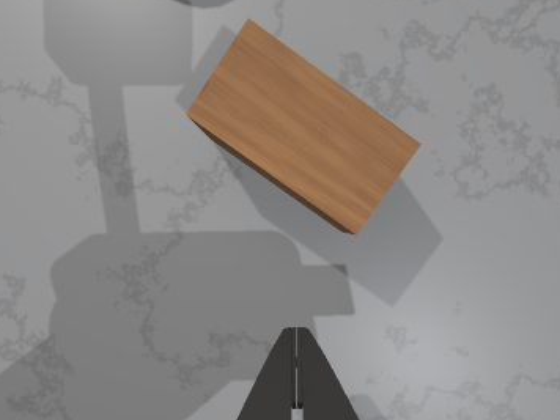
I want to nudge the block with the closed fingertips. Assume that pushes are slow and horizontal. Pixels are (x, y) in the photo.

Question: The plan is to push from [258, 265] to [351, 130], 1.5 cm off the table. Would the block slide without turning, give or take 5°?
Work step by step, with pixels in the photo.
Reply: In the photo, it goes mostly up.
The center of mass is at [302, 142].
The push's line passes right of the center of mass.
Pushing up, right of the center of mass, turns it counterclockwise.
Answer: No.
